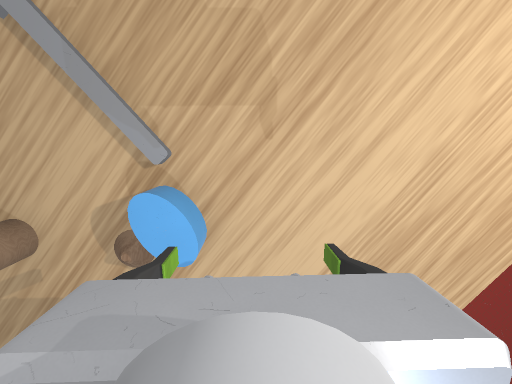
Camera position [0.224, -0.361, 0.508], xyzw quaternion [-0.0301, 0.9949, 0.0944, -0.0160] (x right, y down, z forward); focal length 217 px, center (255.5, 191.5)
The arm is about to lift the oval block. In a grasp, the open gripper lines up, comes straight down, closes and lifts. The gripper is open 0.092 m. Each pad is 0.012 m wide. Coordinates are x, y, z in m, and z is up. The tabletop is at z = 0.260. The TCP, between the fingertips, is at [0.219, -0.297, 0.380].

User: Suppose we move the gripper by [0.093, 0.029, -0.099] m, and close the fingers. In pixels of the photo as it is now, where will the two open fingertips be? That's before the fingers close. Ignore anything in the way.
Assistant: [121, 232] and [206, 231]

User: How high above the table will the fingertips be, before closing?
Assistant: 0.021 m

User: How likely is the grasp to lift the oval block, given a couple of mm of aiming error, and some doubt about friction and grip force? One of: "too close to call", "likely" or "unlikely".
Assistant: likely

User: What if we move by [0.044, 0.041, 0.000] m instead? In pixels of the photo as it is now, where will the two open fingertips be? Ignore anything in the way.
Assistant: [110, 309] and [250, 306]

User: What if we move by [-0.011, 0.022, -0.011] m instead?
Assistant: [199, 277] and [330, 274]

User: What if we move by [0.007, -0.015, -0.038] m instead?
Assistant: [184, 213] and [301, 211]
